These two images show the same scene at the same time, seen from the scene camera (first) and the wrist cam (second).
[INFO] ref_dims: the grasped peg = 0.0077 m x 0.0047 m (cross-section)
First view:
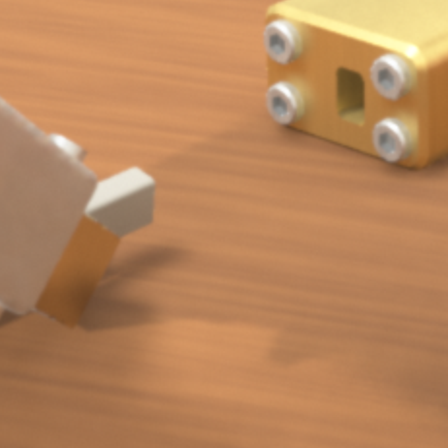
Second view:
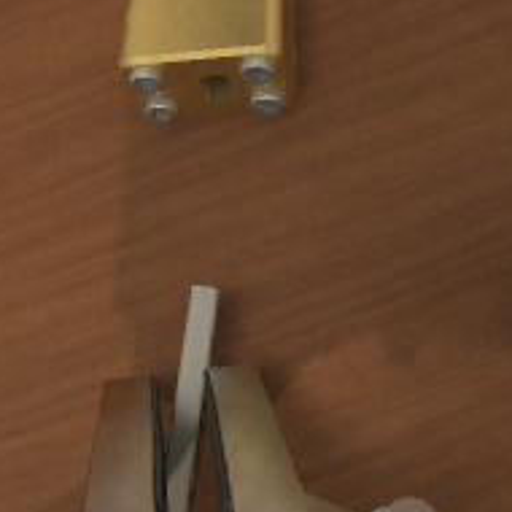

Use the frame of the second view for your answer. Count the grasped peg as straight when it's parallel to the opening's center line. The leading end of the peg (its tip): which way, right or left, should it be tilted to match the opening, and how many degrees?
Left, 2.8°

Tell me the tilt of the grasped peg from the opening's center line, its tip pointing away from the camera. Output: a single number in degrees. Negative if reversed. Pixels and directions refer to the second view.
-2.5

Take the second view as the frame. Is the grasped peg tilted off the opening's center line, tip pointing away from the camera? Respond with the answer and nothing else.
no

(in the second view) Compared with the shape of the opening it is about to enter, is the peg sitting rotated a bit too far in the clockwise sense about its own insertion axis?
Yes

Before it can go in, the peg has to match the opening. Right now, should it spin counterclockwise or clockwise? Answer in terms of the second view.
counterclockwise

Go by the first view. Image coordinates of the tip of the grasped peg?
(143, 195)

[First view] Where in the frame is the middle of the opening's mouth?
(350, 96)

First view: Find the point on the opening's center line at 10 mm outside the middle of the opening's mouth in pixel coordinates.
(306, 116)

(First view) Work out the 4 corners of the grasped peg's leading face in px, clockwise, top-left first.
(133, 164), (156, 180), (153, 225), (131, 209)

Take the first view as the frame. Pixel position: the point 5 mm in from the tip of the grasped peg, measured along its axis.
(115, 207)

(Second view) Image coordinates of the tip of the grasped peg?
(206, 293)

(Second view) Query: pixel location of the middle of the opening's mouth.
(218, 89)

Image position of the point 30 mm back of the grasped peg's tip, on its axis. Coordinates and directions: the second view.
(180, 463)

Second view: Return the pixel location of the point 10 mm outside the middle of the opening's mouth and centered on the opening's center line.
(215, 130)

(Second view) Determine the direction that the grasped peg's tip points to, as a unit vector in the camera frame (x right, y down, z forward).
[0.18, -0.89, 0.41]

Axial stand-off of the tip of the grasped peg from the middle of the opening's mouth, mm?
43.9 mm

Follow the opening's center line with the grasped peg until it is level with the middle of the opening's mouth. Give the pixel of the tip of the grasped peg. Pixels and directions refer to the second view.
(221, 89)

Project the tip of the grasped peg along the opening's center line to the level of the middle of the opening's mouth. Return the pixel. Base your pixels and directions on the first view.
(353, 98)
